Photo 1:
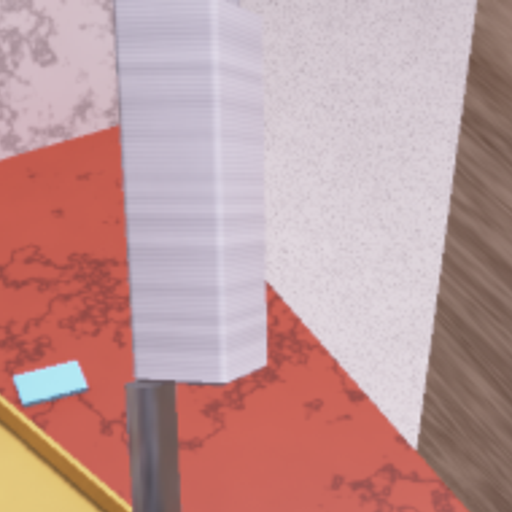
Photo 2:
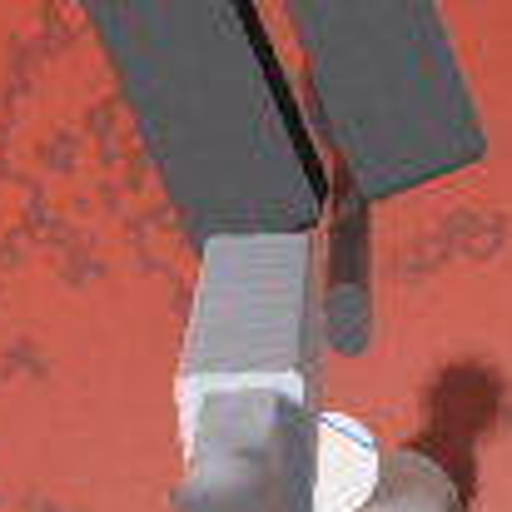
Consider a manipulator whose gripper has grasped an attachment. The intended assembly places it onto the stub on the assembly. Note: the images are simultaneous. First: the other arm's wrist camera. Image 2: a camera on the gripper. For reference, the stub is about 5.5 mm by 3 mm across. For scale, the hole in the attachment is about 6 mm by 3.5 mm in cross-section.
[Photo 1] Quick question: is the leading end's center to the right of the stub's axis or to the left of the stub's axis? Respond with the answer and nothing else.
Right

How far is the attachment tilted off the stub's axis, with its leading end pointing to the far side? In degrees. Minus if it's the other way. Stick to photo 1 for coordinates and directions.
0

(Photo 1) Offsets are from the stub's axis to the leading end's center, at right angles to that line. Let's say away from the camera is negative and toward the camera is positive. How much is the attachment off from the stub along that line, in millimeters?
+4 mm

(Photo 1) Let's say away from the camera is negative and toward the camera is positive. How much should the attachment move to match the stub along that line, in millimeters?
-4 mm
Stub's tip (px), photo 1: (150, 382)
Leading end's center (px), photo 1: (203, 374)
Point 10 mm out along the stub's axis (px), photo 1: (143, 248)
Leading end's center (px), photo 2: (266, 301)
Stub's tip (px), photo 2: (346, 320)
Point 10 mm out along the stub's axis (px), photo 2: (344, 376)
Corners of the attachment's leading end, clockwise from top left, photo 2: (205, 235), (313, 230), (325, 364), (221, 369)
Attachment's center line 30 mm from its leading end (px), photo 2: (240, 494)
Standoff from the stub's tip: 1 mm
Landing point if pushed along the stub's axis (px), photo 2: (267, 295)
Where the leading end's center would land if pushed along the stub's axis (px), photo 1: (203, 389)
